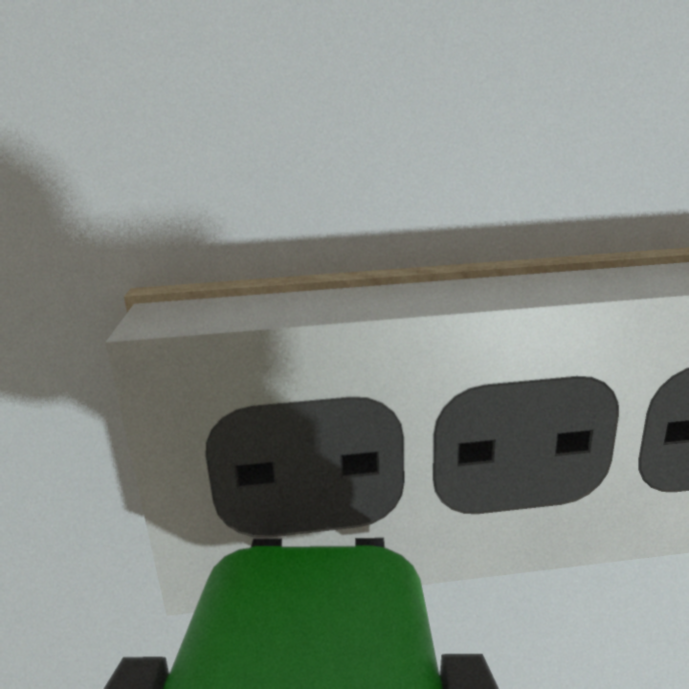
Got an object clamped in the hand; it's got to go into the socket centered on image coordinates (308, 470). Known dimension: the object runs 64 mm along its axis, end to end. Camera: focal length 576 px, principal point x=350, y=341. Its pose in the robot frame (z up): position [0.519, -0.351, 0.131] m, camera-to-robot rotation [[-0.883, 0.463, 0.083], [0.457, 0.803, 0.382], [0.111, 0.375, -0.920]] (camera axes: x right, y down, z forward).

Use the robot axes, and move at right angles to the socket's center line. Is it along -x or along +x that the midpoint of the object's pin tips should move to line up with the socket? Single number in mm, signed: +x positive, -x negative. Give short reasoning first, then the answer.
Move right ≈ -1.0 mm, along [-0.91, 0.42, 0.00]
Move to the far side ≈ -17.5 mm, along [0.42, 0.91, 0.00]
x: -1.0 × -0.91 + -17.5 × 0.42 = -6.4 mm
So: -6.4

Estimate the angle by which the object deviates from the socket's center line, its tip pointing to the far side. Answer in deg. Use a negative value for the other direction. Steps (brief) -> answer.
Tip at x=318, y=545
30 mm back along its center line: x=309, y=643
If it were straight, that would be at x=329, y=669
The difference has a component of 24.1 px to the near side
At about 4.26 px/mm, that's 24.1 / 4.26 = 5.7 mm
Its rear end leans asin(5.7 / 30) = 11° that way, so its tip points to the far side
So: 11

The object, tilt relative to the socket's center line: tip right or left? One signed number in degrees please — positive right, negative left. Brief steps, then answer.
Tip at x=318, y=545
30 mm back along its center line: x=309, y=643
If it were straight, that would be at x=329, y=669
The difference has a component of 17.9 px left
At about 5.98 px/mm, that's 17.9 / 5.98 = 3.0 mm
Its rear end leans asin(3.0 / 30) = 6° that way, so its tip points right
So: 6

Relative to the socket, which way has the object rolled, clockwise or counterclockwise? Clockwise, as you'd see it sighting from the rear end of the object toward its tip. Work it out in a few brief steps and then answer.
Across its tip, its midline runs from x=253, y=545 to x=383, y=544
Matched to the socket, that would run from x=254, y=548 to x=383, y=541
So it's rolled about 3° clockwise
So: clockwise

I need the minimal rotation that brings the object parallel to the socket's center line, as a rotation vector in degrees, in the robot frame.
[-12, -1, 0]

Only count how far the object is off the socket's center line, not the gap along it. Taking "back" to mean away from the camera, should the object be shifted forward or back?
forward

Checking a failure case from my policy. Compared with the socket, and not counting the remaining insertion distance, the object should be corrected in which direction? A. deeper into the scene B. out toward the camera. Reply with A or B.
B

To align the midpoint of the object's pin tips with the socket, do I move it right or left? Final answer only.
left

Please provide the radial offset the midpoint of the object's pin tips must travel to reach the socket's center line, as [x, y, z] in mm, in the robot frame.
[-6.5, -16.3, 0.0]

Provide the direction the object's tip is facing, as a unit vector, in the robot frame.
[-0.01, 0.21, -0.98]
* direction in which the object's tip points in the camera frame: [0.00, -0.20, 0.98]
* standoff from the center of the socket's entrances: 3.0 mm
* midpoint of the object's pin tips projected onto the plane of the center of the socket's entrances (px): x=318, y=535
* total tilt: 12°
